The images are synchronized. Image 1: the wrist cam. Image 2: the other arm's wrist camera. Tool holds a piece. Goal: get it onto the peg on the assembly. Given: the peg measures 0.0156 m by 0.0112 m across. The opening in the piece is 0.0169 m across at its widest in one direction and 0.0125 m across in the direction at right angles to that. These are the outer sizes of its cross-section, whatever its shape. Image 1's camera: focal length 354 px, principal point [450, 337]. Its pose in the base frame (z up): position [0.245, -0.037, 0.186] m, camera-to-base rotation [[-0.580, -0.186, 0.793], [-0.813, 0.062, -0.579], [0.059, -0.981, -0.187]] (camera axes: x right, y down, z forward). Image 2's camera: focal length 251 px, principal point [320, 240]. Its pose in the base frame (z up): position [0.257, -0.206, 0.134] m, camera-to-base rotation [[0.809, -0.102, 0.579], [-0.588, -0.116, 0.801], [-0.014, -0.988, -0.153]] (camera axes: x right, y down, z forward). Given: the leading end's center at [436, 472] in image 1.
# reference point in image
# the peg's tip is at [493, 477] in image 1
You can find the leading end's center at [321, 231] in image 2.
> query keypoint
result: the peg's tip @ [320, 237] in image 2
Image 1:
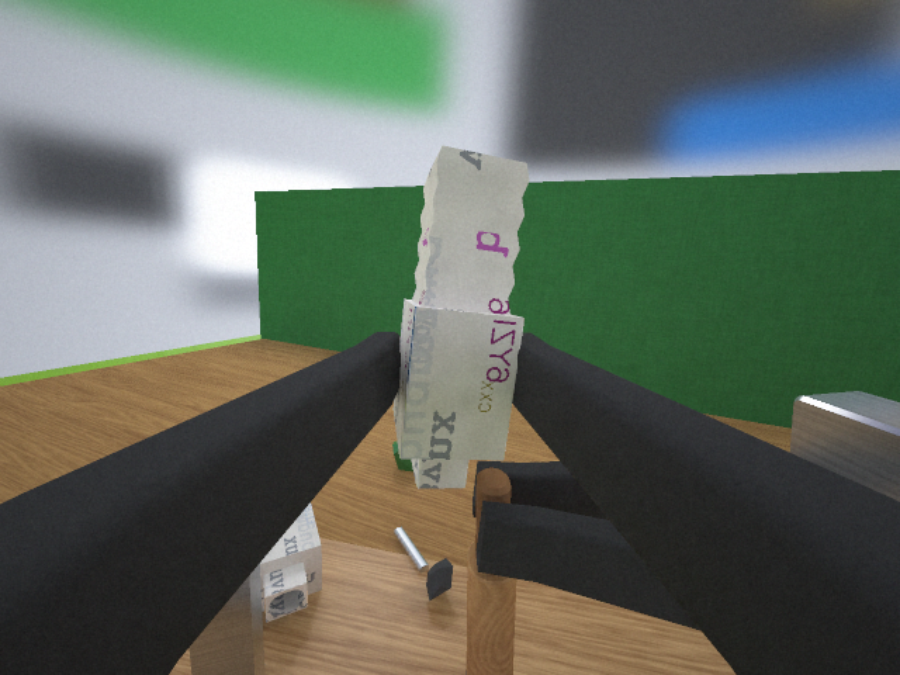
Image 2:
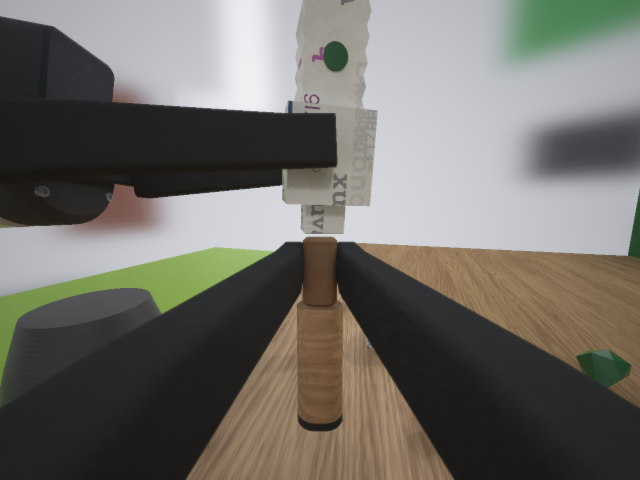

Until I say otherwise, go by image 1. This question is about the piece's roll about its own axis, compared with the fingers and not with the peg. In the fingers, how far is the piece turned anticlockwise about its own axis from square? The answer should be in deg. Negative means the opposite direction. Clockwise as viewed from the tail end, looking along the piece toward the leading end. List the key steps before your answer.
Across its leading end, its midline runs from [413, 472] to [458, 472]
Square in the fingers, that would run from [413, 469] to [459, 474]
So it's rolled about 12° anticlockwise
Final answer: 12
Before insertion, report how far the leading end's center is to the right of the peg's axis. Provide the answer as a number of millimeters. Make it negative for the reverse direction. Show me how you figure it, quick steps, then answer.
Leading end at [436, 472], peg at [493, 477]
Gap along the axis ≈ 1.4 mm
Pushed straight on, it lands at [436, 476]
Its miss has a component of 57.1 px to the left
Scale that way ≈ 2.94 px/mm
Offset = 57.1 / 2.94 = 19.4 mm
Final answer: -19.4
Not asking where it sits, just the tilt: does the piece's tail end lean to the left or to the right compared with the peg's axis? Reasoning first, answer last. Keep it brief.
Leading end at [436, 472]
50 mm back along its center line: [453, 327]
If it were straight, that would be at [435, 327]
The difference has a component of 18.0 px to the right
At about 3.13 px/mm, that's 18.0 / 3.13 = 5.8 mm
Its tail end leans asin(5.8 / 50) = 7° that way, so its leading end points to the left
Final answer: Right
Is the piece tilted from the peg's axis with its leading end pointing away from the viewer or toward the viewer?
Toward
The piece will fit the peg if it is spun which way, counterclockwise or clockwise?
clockwise
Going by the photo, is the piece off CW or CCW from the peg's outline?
It's off 12° CCW.
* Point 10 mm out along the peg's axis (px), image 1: [494, 450]
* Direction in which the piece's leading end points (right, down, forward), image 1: [-0.12, 0.98, 0.13]
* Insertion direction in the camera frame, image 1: [0.00, 0.98, 0.17]
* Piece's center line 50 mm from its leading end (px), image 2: [325, 129]
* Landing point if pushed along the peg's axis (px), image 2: [321, 234]
